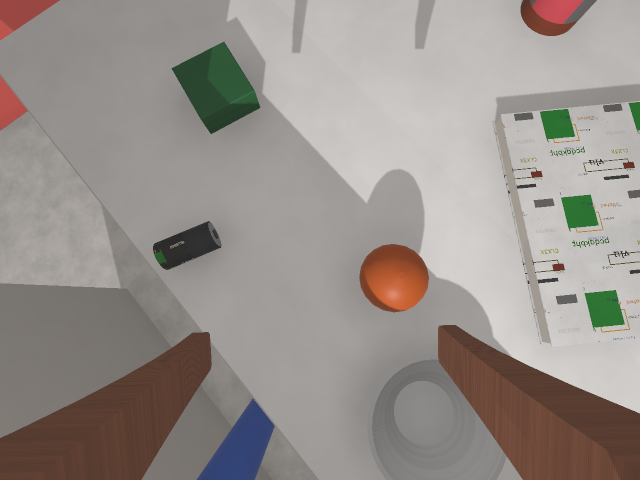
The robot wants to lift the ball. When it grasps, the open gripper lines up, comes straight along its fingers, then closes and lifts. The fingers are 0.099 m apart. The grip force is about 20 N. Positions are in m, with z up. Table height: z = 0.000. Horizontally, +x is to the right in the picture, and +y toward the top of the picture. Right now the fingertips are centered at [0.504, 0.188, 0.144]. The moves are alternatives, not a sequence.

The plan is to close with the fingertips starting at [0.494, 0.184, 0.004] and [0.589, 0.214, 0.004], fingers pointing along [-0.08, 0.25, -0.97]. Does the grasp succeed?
No

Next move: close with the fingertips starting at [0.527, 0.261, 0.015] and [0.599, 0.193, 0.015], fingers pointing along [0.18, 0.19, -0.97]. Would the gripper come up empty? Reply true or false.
false

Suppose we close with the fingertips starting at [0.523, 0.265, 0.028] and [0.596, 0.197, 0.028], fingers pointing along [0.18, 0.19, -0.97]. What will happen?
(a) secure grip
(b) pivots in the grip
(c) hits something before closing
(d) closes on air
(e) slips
a

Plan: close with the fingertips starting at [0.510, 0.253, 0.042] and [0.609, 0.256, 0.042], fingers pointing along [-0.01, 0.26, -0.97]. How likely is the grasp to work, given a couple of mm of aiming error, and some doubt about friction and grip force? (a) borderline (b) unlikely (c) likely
b

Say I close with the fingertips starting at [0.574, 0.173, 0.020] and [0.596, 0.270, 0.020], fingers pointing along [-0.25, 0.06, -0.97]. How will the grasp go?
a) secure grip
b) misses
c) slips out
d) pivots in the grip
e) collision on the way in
e

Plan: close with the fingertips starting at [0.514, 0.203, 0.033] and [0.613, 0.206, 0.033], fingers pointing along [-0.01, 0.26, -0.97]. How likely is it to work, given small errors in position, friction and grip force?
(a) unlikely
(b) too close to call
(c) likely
b
